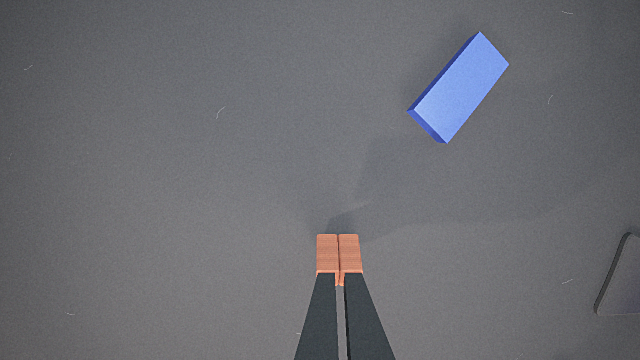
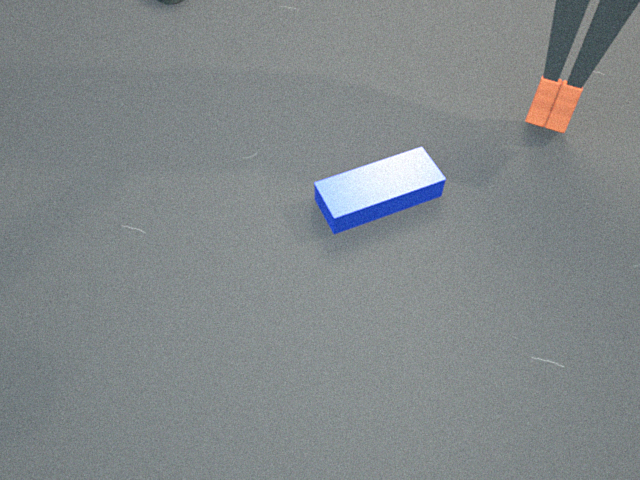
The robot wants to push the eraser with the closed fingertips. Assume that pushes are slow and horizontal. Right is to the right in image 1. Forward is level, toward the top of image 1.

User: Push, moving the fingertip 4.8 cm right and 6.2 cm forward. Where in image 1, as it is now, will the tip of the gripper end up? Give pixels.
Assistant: [433, 120]

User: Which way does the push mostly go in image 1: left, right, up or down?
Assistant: up

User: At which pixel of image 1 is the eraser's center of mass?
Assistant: [460, 86]

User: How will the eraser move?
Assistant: It slides along with almost no turn.
